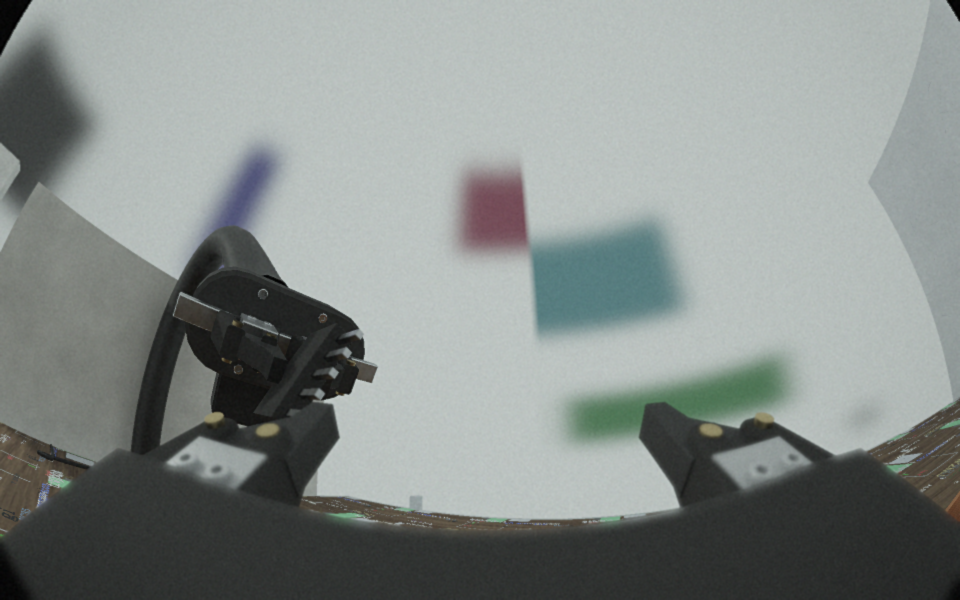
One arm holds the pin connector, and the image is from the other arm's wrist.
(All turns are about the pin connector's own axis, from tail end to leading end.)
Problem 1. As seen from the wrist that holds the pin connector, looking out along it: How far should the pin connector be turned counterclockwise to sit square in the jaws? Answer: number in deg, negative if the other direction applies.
-25
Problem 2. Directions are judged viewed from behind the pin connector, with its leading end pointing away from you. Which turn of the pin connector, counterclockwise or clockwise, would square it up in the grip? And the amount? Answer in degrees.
clockwise, 25 deg
